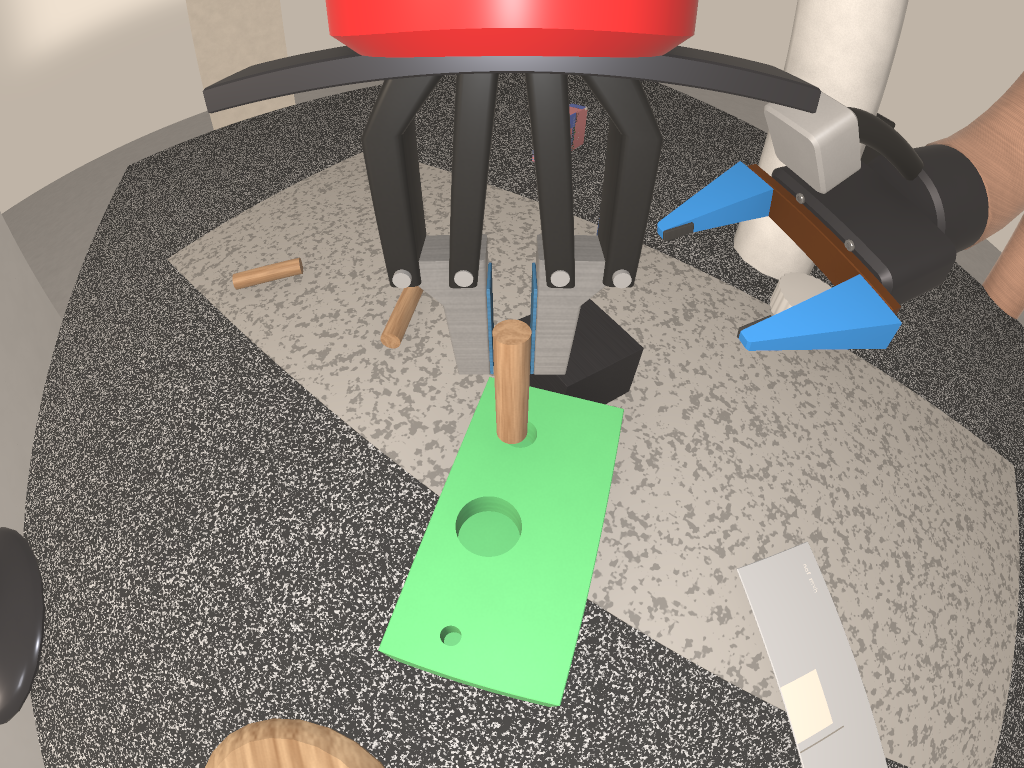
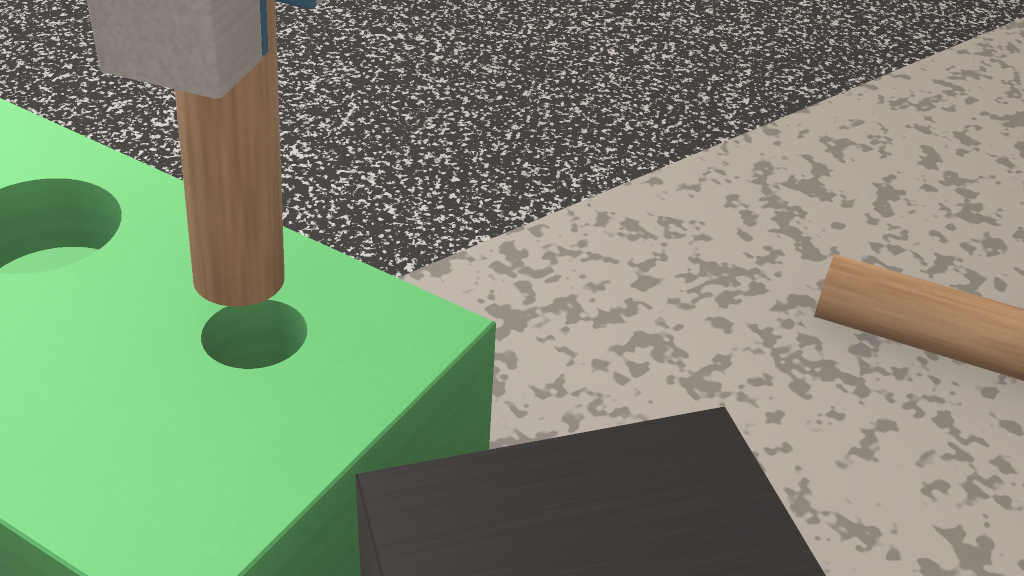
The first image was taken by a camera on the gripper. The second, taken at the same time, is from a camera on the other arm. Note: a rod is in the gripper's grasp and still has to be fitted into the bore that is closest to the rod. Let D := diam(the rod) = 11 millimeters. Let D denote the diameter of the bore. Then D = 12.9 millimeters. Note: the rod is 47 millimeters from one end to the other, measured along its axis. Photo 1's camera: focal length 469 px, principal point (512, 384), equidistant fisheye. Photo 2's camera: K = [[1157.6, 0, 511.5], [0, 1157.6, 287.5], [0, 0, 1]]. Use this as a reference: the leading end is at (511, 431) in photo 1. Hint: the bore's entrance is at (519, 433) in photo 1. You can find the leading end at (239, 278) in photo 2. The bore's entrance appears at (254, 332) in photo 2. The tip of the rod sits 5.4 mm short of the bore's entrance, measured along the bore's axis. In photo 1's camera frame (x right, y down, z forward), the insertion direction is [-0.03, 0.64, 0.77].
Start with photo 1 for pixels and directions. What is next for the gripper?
Swing the rod's upper end 2.0° to the right, pivoting on its leading end. Shift the rod 2.9 mm to the right and 3.2 mm away from the viewer. Then slide it straight in.
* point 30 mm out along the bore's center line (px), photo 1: (524, 380)
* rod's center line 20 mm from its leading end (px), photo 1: (511, 395)
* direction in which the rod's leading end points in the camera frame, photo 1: [0.00, 0.67, 0.74]
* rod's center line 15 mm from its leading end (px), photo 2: (232, 175)
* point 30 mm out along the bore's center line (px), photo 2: (229, 122)
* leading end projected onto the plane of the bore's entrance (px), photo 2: (243, 311)
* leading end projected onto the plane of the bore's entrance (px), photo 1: (511, 439)

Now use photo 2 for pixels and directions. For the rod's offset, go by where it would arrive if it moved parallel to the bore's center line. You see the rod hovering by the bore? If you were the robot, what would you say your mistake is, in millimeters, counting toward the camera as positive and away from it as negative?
-4.2 mm

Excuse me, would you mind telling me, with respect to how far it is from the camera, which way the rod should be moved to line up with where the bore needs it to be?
Nearer the camera
